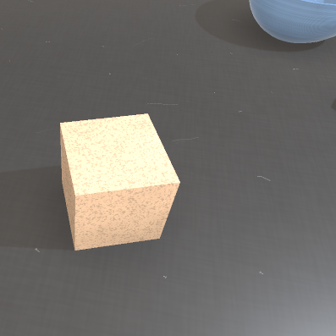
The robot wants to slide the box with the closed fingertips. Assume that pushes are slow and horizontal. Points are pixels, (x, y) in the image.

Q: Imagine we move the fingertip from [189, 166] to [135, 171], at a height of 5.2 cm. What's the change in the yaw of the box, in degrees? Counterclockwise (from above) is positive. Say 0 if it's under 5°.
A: -15
